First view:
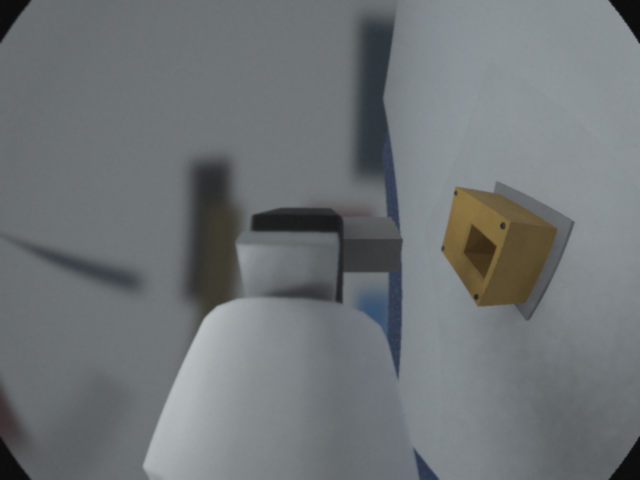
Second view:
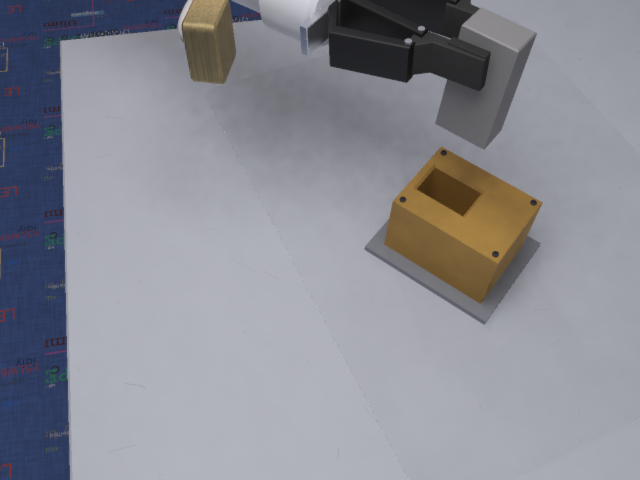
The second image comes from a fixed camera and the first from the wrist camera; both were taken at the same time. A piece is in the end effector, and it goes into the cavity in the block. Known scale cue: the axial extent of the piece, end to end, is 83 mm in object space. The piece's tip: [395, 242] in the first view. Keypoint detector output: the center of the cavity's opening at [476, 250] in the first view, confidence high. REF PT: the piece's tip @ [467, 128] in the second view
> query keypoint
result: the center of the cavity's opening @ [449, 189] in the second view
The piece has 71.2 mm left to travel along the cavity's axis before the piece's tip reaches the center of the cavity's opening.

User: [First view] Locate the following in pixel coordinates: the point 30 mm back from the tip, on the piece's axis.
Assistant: [354, 242]
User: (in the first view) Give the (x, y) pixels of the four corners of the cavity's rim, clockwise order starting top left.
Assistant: [469, 223], [495, 246], [482, 279], [461, 252]
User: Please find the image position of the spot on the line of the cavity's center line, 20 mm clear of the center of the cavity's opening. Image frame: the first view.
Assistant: [456, 248]
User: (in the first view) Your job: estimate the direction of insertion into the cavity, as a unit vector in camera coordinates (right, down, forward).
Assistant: [1.00, 0.06, -0.07]
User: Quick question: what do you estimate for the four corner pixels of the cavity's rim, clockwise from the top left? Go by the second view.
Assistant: [435, 165], [482, 191], [463, 214], [416, 187]
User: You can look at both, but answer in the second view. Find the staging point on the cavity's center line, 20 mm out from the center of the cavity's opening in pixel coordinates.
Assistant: [454, 173]
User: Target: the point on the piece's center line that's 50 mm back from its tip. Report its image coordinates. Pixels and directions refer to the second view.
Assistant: [486, 71]
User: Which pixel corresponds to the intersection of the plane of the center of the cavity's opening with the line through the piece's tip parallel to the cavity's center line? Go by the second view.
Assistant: [448, 191]
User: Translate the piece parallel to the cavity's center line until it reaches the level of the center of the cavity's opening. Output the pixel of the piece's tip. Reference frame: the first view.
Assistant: [476, 247]
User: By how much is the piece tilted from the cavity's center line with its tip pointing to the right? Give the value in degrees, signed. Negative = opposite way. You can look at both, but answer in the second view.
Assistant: -1
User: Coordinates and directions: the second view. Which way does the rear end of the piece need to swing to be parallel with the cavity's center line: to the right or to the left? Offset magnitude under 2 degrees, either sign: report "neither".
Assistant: neither
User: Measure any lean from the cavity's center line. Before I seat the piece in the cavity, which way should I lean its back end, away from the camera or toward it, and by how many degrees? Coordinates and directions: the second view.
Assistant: Toward the camera, by 4 degrees.
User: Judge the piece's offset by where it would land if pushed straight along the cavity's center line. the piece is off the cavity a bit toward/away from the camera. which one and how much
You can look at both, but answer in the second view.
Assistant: toward, 2.1 mm
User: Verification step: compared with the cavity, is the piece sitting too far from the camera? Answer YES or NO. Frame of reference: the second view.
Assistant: NO
